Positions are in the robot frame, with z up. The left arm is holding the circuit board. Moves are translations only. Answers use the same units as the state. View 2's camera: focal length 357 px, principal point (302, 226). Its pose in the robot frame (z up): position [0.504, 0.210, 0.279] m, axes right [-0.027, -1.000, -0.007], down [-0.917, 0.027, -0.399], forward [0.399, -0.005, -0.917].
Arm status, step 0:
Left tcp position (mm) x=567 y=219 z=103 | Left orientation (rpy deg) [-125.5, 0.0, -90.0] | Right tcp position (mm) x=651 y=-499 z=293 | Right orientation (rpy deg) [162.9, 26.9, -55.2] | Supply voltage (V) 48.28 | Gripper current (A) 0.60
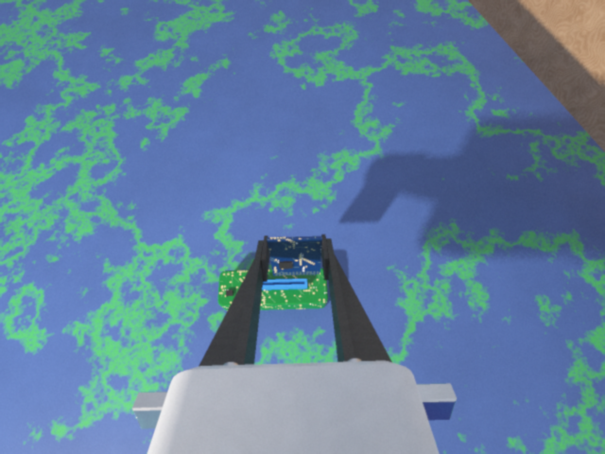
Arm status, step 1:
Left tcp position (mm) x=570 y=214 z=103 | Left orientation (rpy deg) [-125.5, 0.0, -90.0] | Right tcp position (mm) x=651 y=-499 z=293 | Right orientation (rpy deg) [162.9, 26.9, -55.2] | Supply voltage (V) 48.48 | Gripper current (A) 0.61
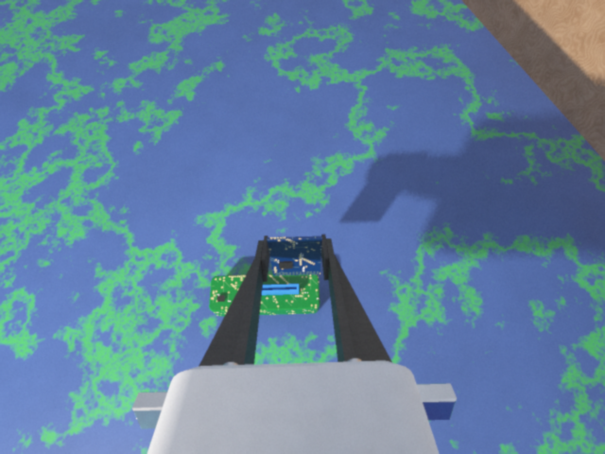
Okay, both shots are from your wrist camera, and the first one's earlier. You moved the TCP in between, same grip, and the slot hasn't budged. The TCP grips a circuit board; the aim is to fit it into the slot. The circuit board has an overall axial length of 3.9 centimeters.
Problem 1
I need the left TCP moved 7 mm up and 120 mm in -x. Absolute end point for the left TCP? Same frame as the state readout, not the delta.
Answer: x=450 y=214 z=110
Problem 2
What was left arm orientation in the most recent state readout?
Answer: [-125.5, 0.0, -90.0]
